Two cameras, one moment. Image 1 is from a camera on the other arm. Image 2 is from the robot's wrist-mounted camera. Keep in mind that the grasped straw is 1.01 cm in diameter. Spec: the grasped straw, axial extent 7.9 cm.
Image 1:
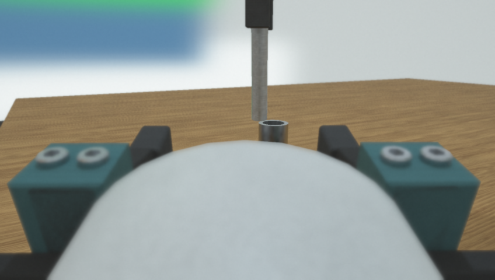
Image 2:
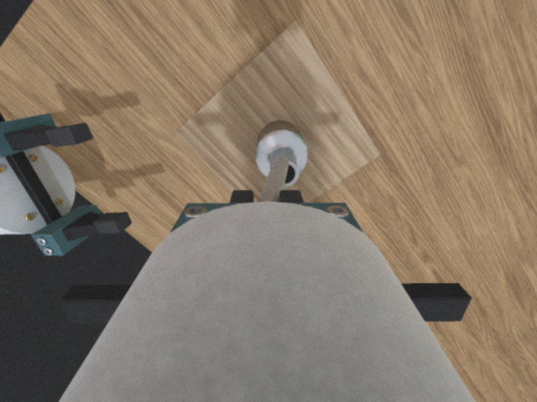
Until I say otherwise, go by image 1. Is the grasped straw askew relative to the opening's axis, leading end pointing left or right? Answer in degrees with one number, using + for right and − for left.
0.5
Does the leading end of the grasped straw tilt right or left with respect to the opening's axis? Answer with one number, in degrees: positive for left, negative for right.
-0.5
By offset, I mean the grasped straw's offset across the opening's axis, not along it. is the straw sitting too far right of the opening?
no
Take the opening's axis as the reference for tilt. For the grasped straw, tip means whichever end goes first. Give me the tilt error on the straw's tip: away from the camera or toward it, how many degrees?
Away from the camera, 8.2°
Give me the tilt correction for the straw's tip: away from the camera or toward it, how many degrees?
Toward the camera, 8.2°
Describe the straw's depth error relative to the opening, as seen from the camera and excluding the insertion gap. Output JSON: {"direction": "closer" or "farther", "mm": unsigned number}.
{"direction": "closer", "mm": 1.6}
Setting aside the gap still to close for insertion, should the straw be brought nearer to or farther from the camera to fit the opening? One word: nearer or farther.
farther
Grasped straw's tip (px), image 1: (259, 118)
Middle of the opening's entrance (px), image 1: (273, 122)
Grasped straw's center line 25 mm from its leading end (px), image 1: (259, 81)
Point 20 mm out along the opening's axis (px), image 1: (274, 92)
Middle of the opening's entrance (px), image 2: (284, 173)
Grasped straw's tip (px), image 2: (281, 162)
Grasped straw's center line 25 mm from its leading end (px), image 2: (277, 176)
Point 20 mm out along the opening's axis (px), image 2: (286, 185)
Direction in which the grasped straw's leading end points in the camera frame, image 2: [0.14, -0.45, 0.88]
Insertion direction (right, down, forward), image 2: [0.00, -0.45, 0.89]
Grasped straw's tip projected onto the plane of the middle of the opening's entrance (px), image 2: (281, 161)
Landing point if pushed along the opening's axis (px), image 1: (259, 123)
